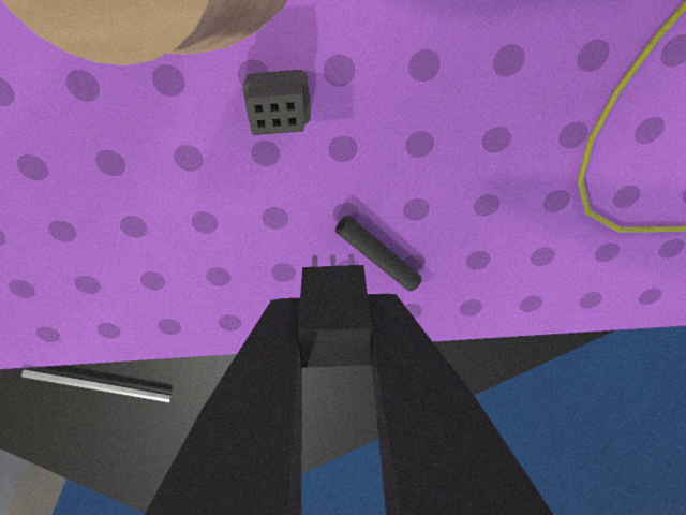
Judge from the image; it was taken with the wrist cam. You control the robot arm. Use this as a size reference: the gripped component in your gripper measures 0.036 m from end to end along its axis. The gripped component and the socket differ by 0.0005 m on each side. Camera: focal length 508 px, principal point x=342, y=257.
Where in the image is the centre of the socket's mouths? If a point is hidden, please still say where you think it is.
x=275, y=115
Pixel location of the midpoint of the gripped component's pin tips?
x=333, y=264
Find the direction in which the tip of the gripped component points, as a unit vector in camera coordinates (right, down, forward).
[-0.03, -0.52, 0.86]
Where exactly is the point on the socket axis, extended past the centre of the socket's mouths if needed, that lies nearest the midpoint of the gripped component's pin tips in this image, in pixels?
x=265, y=185
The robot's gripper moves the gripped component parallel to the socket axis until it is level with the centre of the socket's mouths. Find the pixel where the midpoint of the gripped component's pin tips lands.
x=329, y=185
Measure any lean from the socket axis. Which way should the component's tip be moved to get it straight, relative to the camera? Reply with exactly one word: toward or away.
toward
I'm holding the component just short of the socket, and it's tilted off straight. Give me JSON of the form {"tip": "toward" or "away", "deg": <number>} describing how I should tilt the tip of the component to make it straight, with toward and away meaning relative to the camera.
{"tip": "toward", "deg": 7}
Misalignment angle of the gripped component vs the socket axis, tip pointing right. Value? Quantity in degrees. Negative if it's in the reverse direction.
+1
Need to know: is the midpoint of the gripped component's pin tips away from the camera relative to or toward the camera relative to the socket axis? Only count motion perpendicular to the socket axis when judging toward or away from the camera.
away
